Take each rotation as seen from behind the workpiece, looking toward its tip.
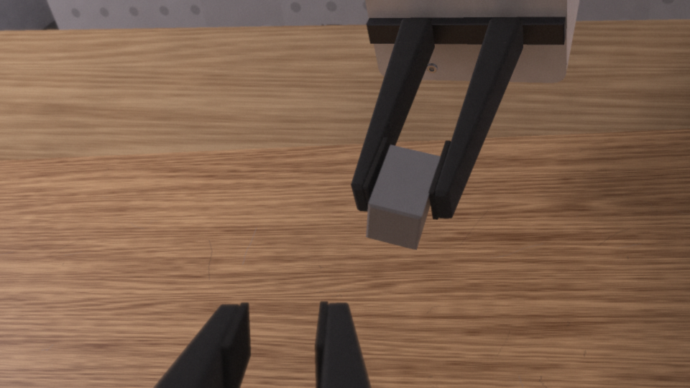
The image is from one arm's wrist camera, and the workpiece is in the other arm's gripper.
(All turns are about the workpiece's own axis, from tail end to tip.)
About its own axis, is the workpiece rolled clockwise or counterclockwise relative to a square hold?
Counterclockwise

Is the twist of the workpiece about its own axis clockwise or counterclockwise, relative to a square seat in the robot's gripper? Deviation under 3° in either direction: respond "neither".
Counterclockwise
